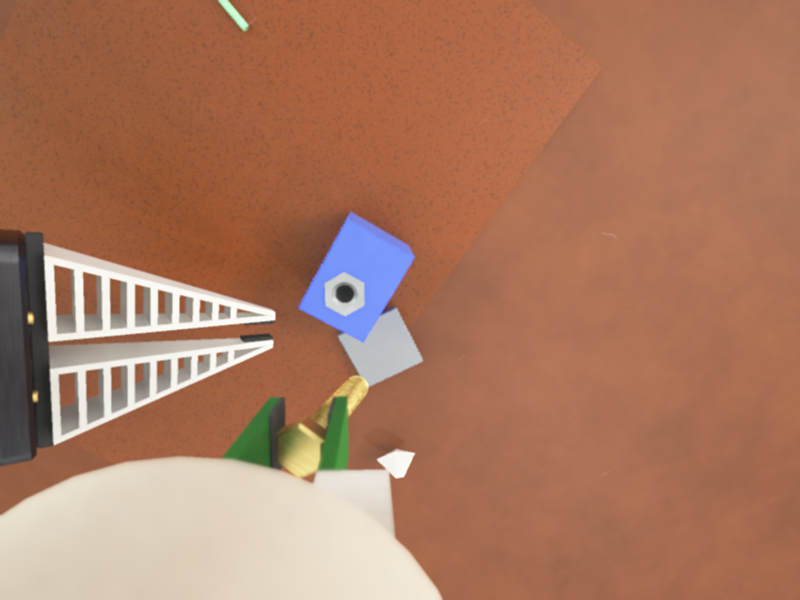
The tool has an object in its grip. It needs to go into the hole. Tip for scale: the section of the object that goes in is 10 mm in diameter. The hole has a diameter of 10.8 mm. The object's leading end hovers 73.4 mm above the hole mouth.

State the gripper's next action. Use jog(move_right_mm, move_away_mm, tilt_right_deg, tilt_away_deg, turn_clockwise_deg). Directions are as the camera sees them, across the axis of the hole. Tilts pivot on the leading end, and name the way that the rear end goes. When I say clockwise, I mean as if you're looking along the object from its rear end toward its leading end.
jog(-11.4, -19.8, 16, 4, 0)
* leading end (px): [357, 386]
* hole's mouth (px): [344, 294]
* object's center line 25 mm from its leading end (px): [337, 408]
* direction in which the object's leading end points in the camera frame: [0.21, -0.17, 0.96]
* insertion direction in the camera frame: [-0.05, -0.28, 0.96]
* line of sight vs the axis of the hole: 15 deg
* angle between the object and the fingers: 16 deg
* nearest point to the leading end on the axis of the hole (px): [335, 339]
